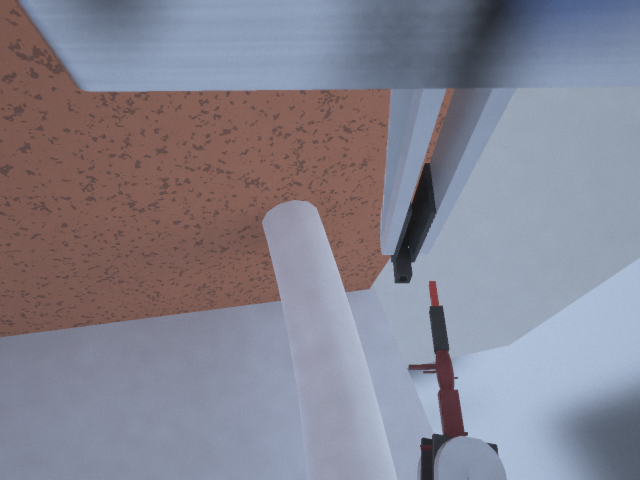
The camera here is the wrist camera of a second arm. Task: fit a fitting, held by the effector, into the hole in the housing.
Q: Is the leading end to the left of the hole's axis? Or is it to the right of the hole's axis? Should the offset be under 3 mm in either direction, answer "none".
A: Right
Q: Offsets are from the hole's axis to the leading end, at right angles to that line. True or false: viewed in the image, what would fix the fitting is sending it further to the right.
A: False
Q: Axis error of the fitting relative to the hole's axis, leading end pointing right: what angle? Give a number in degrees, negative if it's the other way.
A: 0
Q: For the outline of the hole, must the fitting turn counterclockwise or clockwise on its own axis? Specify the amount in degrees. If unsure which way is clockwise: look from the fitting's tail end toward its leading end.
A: Can't tell exactly from this view: probably between 15° clockwise and 26° counterclockwise. A closer look or another angle would help.
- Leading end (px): x=432, y=283
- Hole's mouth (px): x=403, y=279
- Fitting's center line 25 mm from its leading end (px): x=441, y=349
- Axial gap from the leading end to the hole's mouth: 1 mm
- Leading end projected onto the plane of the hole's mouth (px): x=431, y=279
